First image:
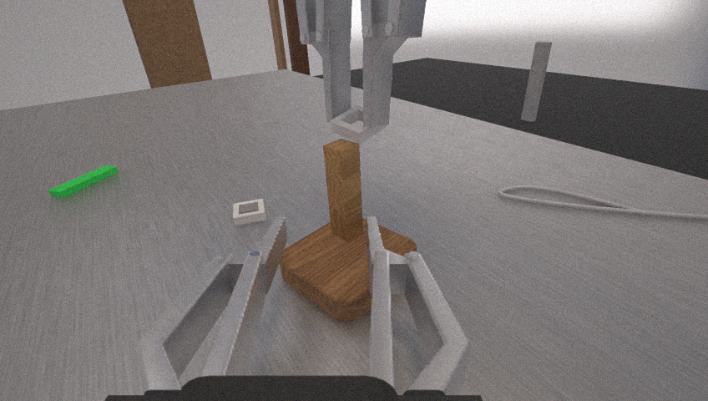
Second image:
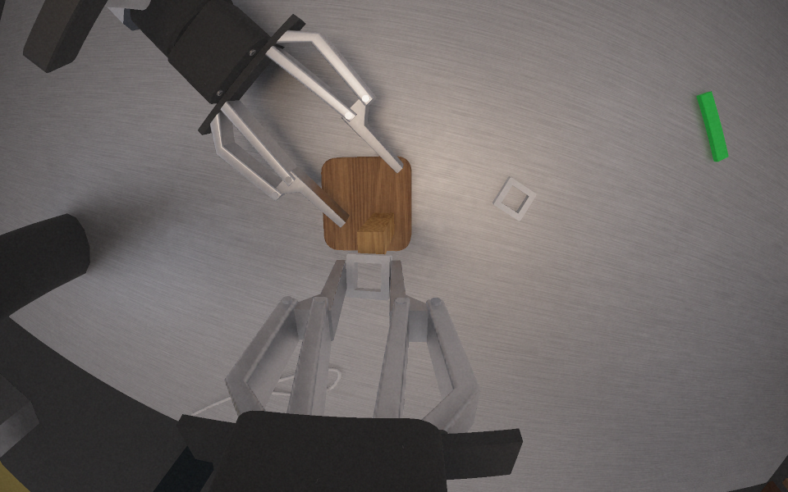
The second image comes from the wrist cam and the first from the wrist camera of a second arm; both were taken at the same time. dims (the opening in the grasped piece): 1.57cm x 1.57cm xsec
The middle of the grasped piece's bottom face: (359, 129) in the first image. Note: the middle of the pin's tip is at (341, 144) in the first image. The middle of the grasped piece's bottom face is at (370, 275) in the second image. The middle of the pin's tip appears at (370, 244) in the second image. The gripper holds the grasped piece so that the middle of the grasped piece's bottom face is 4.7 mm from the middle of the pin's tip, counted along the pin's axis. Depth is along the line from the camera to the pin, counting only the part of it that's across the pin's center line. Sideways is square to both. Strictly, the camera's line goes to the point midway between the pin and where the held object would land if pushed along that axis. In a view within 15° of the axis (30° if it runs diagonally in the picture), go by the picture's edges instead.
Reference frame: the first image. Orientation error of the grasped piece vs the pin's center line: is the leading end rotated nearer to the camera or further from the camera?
Further

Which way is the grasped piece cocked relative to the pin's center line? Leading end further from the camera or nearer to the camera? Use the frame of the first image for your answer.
Further

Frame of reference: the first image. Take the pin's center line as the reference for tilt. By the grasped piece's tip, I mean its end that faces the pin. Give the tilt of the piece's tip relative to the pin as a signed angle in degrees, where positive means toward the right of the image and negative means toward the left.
+3°

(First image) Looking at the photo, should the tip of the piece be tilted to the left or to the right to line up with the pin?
To the left.

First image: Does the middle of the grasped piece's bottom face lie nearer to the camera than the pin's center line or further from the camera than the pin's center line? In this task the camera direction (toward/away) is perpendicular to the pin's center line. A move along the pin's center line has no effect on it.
Further

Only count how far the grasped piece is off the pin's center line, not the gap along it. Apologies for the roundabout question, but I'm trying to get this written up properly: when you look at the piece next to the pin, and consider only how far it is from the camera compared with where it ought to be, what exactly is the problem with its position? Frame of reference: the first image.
It's too far from the camera
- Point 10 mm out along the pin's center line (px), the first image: (339, 127)
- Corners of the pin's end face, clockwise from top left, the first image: (322, 145), (341, 138), (359, 143), (341, 151)
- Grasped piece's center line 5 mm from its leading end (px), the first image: (358, 121)
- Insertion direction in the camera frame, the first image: [0.05, 0.87, 0.49]
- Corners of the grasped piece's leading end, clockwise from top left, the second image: (350, 252), (392, 254), (391, 297), (350, 294)
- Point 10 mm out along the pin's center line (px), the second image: (367, 249)
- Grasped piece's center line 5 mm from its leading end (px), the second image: (368, 276)
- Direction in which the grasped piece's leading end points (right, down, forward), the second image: [0.19, -0.07, 0.98]
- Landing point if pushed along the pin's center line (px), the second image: (372, 272)
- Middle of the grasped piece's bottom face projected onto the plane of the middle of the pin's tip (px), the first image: (359, 136)

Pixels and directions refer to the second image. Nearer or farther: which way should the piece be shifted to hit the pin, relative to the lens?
Nearer

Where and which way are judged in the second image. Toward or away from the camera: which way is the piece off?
Away from the camera
